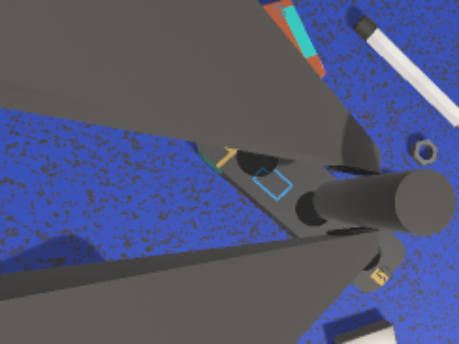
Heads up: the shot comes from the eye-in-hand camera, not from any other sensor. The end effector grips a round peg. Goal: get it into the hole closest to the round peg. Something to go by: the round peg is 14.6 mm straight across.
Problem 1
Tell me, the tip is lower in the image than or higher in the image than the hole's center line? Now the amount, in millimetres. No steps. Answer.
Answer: Higher, 3.5 mm
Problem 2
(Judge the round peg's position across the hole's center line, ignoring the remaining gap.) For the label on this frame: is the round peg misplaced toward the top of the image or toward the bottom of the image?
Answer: Top
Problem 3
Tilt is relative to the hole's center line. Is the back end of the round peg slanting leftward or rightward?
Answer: It slants rightward.
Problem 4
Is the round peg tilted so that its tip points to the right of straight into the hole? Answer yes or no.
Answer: no
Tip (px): x=334, y=201
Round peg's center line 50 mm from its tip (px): x=384, y=201
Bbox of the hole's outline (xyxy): [295, 191, 332, 226]
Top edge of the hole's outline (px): x=314, y=191
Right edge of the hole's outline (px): x=332, y=208
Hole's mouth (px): x=314, y=208
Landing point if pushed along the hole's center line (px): x=317, y=200
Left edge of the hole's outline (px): x=295, y=209
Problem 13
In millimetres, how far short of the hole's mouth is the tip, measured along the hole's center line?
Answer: Unclear when looking along the axis: roughly 16 to 37 mm. A look from the side would settle it.
